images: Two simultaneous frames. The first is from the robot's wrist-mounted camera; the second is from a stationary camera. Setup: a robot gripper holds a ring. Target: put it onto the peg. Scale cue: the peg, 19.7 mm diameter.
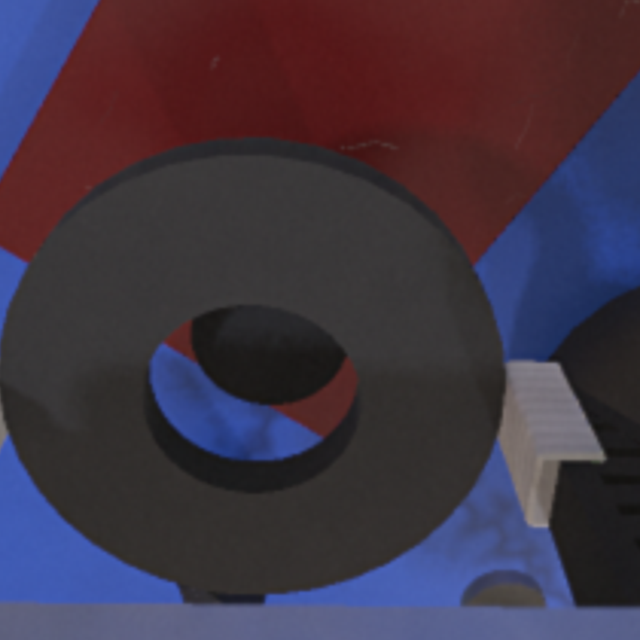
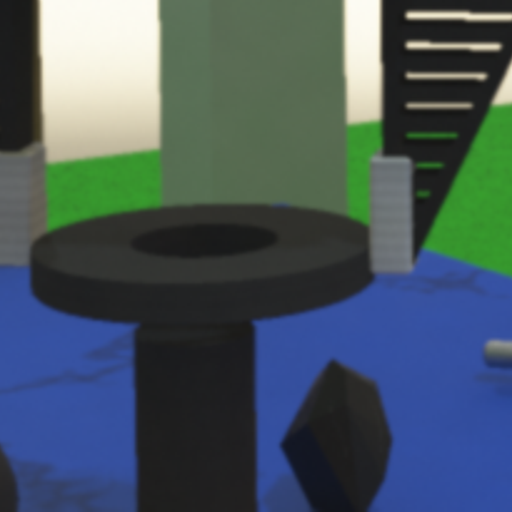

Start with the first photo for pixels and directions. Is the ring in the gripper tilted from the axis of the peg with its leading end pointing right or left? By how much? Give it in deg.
0 deg
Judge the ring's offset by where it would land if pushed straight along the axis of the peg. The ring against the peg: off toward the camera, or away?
away
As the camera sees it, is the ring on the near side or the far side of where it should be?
the far side
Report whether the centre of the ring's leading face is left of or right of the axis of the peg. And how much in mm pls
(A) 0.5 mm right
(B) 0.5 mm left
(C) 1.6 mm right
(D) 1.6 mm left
D
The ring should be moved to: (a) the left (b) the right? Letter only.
b
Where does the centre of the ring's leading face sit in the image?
(254, 375)
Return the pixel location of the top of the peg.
(270, 337)
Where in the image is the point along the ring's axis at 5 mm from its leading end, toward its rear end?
(252, 396)
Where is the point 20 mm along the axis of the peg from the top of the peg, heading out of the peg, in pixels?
(266, 424)
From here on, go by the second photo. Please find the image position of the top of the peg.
(194, 329)
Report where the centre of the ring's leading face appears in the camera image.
(205, 279)
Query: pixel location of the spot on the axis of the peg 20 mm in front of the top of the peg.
(192, 209)
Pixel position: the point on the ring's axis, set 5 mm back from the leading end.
(204, 249)
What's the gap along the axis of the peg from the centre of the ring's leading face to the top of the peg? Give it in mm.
8.1 mm
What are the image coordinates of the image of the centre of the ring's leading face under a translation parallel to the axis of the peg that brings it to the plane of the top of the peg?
(206, 328)
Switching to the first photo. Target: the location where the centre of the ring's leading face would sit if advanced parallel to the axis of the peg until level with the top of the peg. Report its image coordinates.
(256, 342)
